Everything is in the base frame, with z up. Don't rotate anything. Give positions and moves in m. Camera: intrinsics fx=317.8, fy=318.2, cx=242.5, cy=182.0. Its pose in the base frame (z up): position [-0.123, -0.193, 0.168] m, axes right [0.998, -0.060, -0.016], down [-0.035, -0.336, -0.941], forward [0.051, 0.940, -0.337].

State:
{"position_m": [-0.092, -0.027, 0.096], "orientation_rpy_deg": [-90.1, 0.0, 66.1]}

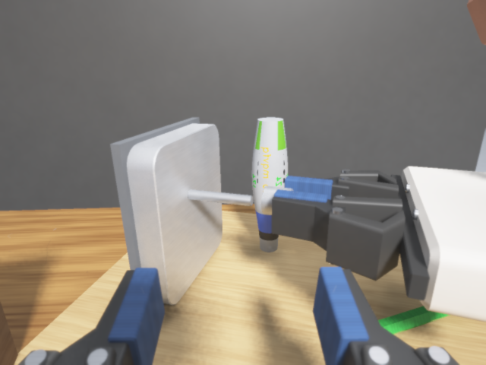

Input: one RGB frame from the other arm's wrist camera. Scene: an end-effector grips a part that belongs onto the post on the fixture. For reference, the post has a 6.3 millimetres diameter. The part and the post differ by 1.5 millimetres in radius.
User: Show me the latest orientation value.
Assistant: [-90.1, 0.0, 66.1]
